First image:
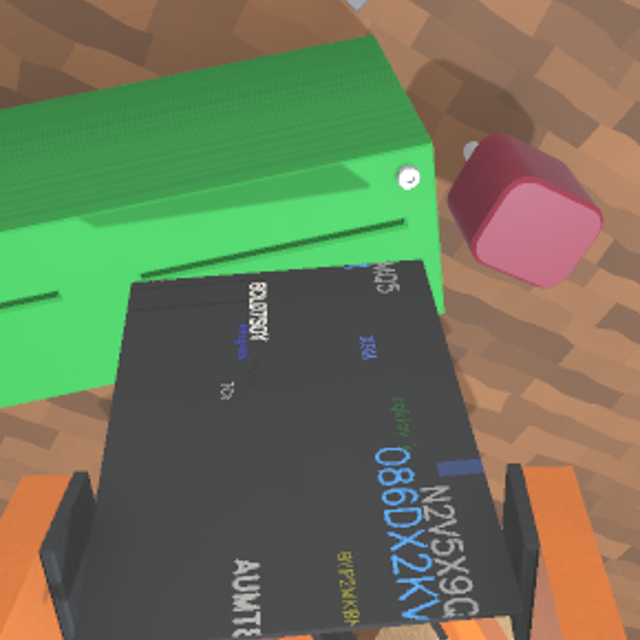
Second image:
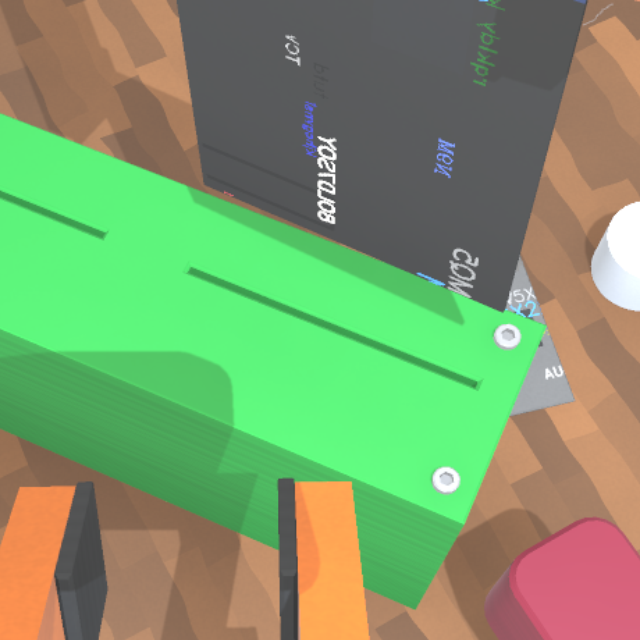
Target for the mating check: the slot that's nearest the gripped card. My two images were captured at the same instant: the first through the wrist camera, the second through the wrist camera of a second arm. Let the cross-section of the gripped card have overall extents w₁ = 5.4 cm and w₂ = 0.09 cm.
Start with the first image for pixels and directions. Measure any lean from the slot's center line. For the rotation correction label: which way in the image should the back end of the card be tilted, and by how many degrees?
Right, 5°

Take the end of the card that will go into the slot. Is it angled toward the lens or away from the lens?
Away from the lens

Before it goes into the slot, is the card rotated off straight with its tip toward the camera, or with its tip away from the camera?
It's rotated with its tip away from the camera.

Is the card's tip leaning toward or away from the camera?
It's leaning away from the camera.

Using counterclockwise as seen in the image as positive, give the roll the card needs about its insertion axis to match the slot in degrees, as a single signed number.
5

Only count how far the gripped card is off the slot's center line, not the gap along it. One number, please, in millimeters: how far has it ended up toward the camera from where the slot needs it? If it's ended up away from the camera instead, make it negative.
+5.4 mm

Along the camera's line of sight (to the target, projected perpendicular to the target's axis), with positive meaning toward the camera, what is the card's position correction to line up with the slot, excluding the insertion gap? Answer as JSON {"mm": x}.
{"mm": -5.4}

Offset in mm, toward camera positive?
5.4 mm
